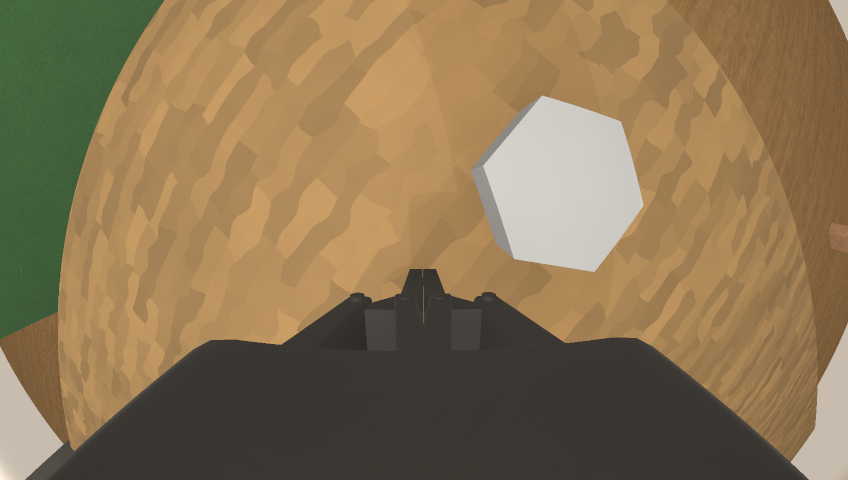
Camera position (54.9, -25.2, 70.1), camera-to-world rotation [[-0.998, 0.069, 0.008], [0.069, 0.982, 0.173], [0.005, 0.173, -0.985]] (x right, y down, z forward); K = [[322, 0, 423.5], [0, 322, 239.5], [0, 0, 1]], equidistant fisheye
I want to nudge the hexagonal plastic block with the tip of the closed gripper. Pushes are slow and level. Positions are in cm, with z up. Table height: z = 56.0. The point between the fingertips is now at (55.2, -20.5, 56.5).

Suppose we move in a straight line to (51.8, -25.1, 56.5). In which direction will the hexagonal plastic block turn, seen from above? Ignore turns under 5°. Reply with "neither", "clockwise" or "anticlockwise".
clockwise

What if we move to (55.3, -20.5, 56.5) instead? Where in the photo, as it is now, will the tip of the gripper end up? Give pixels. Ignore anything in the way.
(422, 292)

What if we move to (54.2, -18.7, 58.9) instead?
(453, 351)

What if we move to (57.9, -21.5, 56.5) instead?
(360, 274)
